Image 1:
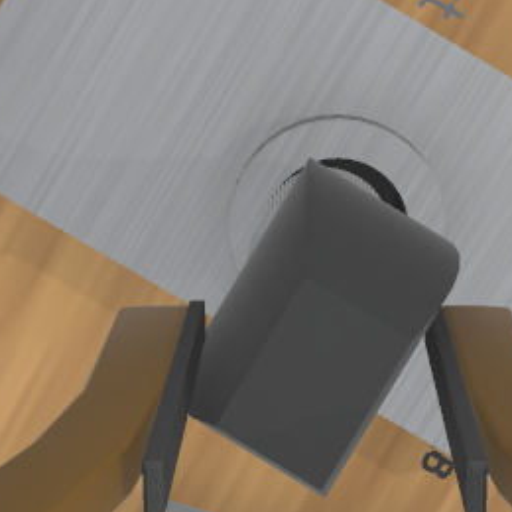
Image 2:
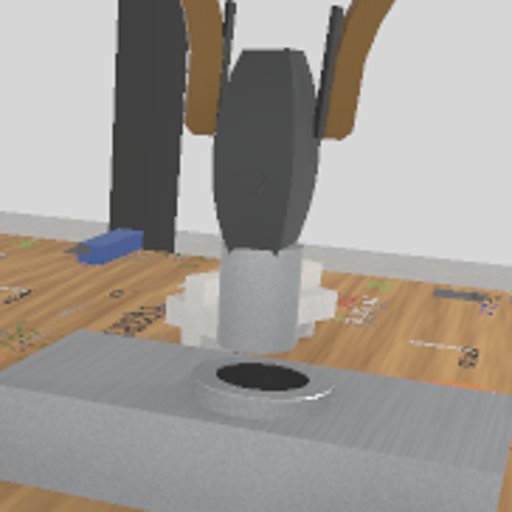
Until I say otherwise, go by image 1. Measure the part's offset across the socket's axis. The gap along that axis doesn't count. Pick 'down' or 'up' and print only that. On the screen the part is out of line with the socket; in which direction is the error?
up
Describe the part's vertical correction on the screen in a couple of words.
Move it down
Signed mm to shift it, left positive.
-2.1 mm
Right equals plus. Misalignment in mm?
-2.1 mm
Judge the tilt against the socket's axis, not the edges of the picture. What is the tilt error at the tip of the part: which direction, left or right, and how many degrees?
Right, 2°
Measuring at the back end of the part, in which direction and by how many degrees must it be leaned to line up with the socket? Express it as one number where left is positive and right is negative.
-2°
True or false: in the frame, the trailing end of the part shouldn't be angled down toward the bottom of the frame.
False
